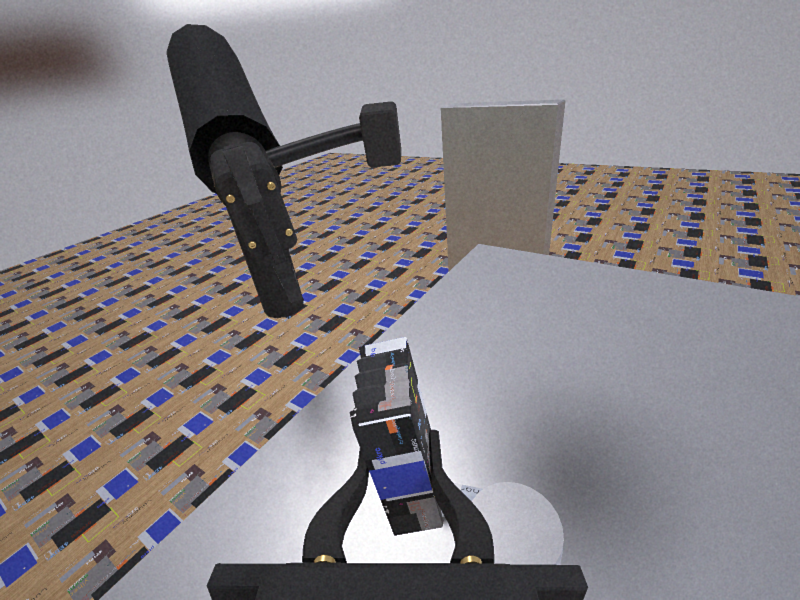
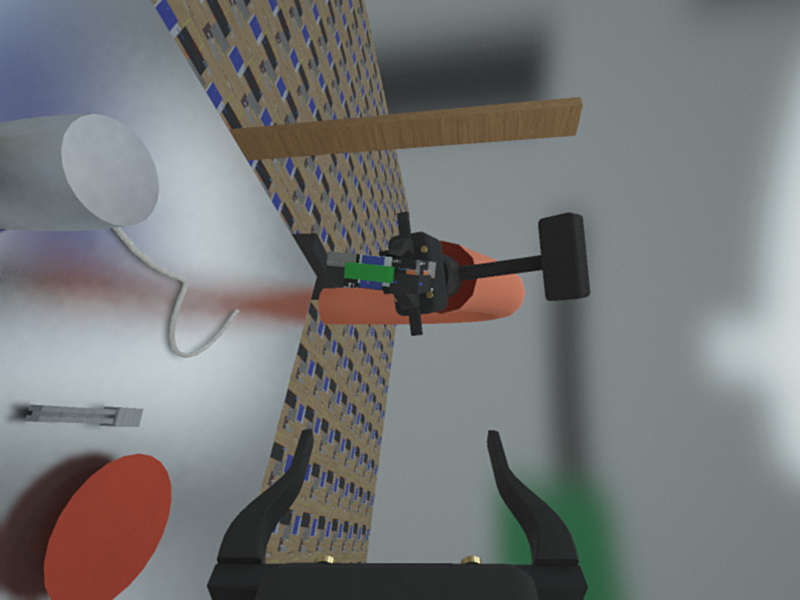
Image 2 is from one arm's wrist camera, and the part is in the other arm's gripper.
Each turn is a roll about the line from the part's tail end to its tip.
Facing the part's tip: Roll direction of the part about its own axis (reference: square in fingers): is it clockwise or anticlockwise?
Clockwise
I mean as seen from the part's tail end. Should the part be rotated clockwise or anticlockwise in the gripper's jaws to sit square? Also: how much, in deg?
13.5° clockwise
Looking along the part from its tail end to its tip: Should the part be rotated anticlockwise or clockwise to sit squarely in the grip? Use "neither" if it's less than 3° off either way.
Clockwise
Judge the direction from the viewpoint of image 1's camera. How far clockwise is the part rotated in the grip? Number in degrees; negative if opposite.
-13.5
